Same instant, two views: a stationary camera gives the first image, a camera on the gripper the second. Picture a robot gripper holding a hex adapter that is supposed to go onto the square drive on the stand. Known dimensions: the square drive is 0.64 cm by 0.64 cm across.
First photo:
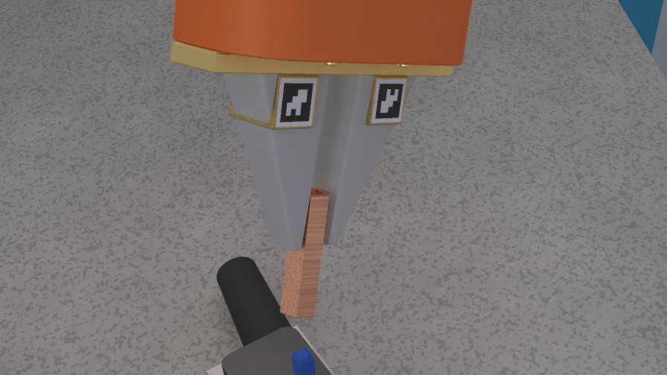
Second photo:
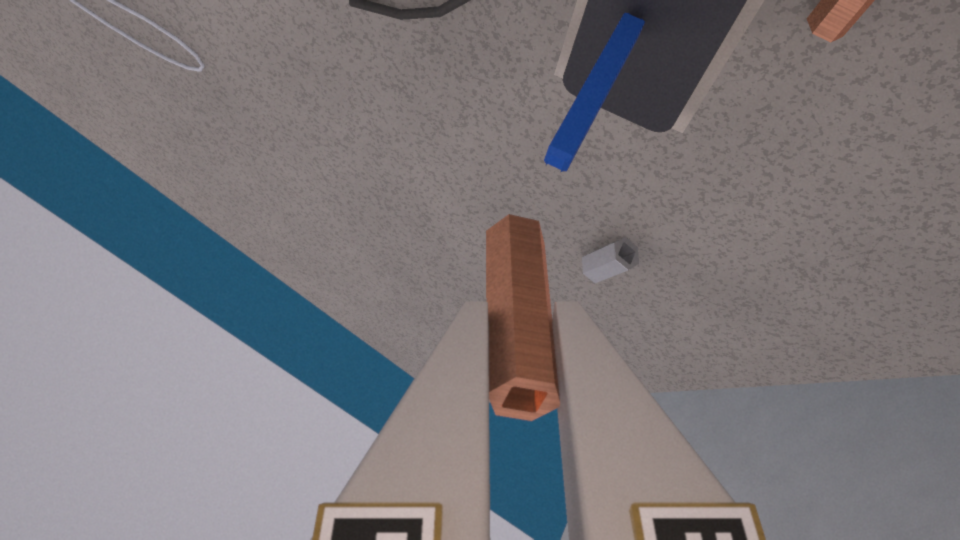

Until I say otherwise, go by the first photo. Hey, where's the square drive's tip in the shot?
(302, 354)
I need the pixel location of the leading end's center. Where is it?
(297, 311)
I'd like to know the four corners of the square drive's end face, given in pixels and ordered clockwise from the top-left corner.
(292, 352), (304, 346), (312, 355), (299, 362)
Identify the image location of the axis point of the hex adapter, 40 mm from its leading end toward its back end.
(310, 202)
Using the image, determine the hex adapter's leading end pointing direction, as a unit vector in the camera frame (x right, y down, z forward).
[-0.12, 0.96, 0.23]
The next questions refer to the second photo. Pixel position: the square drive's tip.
(556, 162)
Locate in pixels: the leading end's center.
(515, 236)
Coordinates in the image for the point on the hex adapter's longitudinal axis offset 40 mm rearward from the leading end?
(523, 381)
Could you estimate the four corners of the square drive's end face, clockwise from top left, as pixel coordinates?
(548, 151), (568, 160), (563, 173), (544, 164)
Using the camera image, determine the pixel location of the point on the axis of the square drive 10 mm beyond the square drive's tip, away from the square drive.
(539, 191)
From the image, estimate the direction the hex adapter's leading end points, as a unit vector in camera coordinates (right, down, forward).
[0.00, -0.71, 0.71]
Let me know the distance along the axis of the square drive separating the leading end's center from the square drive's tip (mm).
24.1 mm
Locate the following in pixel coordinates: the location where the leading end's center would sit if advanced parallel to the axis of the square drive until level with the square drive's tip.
(556, 162)
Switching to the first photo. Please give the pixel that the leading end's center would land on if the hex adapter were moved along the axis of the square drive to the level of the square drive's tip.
(302, 354)
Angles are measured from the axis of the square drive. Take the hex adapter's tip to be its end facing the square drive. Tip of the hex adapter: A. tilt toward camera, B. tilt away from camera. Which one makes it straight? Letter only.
B
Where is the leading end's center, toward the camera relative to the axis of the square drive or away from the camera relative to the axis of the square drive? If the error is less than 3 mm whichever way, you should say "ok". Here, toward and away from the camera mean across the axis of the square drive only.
ok
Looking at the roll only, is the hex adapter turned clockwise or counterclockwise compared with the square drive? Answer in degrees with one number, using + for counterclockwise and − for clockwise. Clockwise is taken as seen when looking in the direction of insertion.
-4
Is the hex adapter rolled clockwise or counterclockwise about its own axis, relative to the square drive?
clockwise
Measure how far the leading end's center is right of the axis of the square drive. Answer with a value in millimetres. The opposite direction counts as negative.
0.0
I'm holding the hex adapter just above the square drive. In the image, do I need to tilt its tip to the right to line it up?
Yes
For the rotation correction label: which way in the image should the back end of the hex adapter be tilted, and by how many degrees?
Left, 12°
